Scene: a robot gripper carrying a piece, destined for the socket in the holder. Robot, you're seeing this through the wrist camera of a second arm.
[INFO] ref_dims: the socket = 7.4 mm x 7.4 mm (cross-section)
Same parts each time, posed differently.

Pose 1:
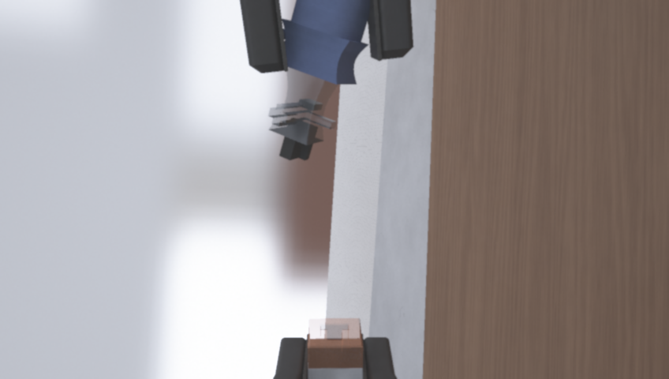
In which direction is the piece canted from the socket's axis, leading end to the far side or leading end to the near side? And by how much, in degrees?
far side, 1°

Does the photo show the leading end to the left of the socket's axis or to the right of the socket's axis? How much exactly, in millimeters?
left, 10.5 mm

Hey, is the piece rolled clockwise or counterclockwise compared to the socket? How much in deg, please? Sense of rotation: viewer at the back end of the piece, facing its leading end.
clockwise, 24°

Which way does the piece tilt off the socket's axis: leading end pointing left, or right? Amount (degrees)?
left, 17°
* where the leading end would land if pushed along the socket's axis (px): x=294, y=331

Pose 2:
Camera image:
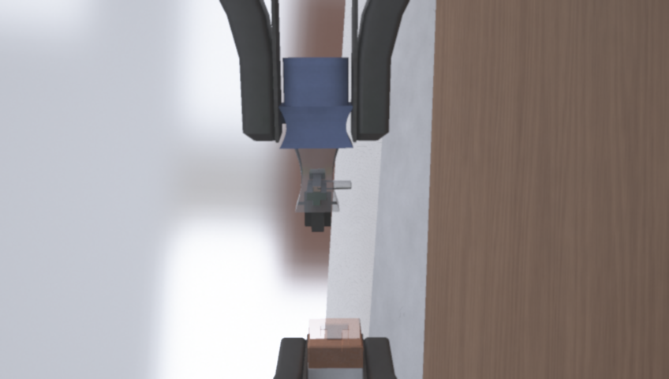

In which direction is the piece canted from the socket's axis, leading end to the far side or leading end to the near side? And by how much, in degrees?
near side, 5°

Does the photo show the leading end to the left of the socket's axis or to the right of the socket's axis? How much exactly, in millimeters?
left, 4.1 mm

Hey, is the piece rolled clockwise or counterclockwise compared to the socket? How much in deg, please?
0°

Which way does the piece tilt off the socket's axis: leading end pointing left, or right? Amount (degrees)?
0°
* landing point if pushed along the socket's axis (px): x=318, y=335

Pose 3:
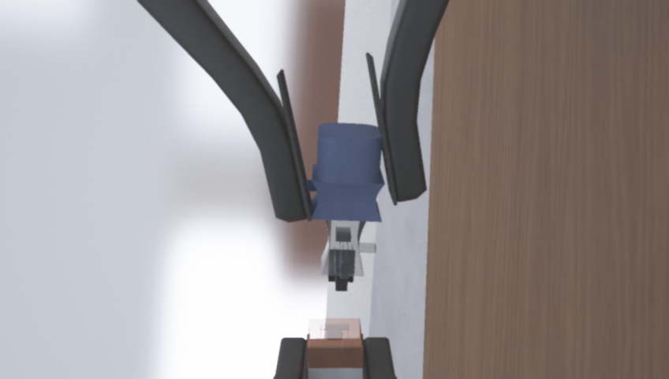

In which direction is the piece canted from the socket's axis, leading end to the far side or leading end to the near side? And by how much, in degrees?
far side, 3°

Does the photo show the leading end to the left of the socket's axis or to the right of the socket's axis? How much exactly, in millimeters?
right, 1.5 mm

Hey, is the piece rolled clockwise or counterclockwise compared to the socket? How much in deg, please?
0°

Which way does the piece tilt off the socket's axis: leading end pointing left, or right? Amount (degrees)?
left, 3°
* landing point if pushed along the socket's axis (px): x=340, y=331

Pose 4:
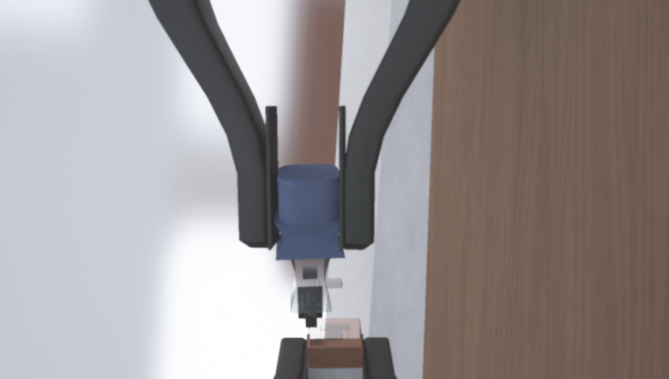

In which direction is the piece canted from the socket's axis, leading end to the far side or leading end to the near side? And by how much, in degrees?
0°

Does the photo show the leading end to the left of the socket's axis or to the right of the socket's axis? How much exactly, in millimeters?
left, 6.3 mm

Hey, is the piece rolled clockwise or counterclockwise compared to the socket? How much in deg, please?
counterclockwise, 4°

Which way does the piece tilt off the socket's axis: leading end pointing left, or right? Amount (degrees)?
0°
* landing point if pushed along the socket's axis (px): x=310, y=331

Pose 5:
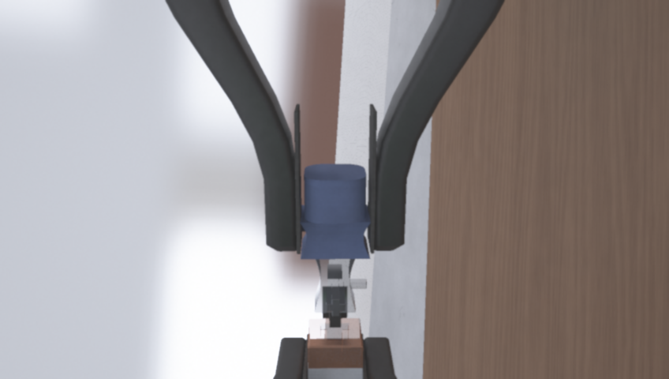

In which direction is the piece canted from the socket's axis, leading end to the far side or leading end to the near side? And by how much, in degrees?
0°

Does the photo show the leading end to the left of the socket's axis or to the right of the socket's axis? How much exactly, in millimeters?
0.0 mm

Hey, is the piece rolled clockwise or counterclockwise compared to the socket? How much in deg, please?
0°

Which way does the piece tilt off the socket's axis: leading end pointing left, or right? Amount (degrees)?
0°
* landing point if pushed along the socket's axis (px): x=334, y=331

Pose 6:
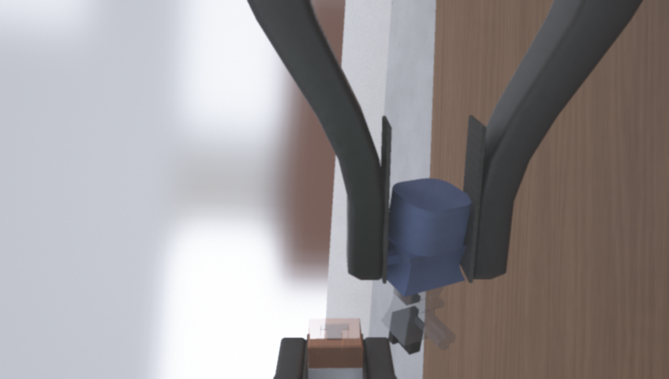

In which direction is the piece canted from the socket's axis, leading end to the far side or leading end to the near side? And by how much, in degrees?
far side, 7°

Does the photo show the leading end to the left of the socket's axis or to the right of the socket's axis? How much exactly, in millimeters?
right, 18.0 mm

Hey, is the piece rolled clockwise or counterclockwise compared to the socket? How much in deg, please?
counterclockwise, 27°

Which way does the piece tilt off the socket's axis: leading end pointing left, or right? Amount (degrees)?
left, 5°
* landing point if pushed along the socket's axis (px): x=406, y=357

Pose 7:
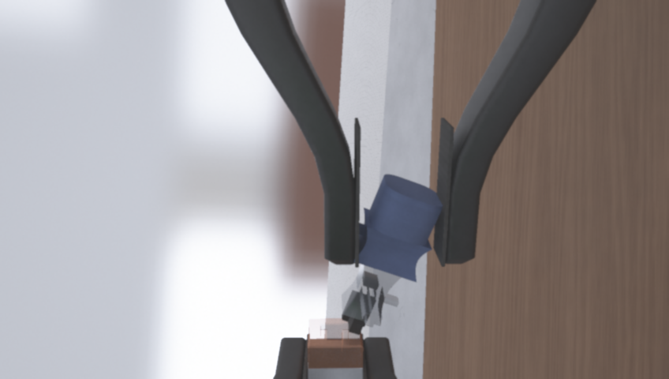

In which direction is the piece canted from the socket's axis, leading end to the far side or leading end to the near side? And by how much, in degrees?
far side, 1°

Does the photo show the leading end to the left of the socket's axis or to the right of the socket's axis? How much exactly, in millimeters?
right, 4.8 mm

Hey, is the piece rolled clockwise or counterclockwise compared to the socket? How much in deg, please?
0°

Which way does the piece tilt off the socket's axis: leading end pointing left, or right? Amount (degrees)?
left, 20°
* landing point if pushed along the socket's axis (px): x=353, y=330

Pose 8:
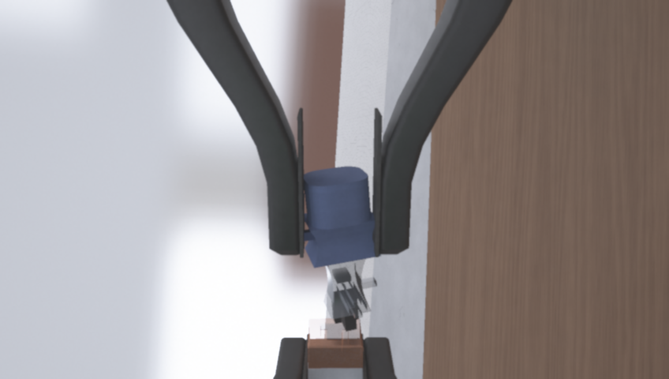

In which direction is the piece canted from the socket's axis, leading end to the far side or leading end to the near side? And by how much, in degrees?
0°

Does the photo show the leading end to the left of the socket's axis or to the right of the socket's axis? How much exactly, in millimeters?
right, 3.5 mm

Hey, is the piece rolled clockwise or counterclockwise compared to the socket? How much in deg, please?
counterclockwise, 12°

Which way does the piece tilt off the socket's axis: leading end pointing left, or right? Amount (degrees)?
right, 5°
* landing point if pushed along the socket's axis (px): x=348, y=331
